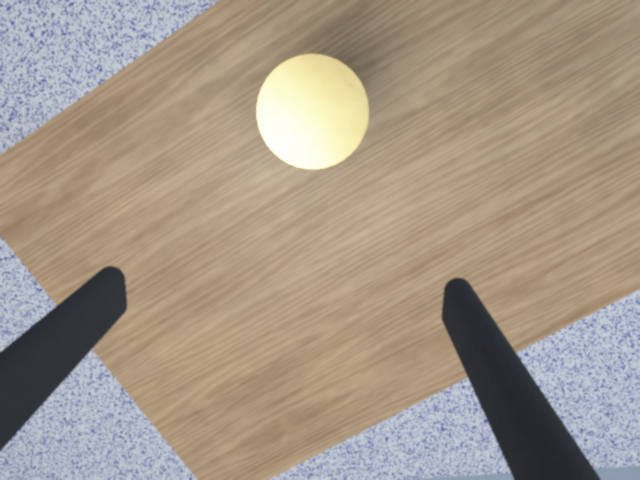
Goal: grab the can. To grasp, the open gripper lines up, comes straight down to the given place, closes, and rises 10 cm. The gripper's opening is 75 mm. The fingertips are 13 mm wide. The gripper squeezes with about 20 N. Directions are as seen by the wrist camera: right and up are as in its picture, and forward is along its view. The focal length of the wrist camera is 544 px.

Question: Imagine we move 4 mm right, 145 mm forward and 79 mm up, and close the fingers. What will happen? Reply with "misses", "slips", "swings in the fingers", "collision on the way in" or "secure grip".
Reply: secure grip
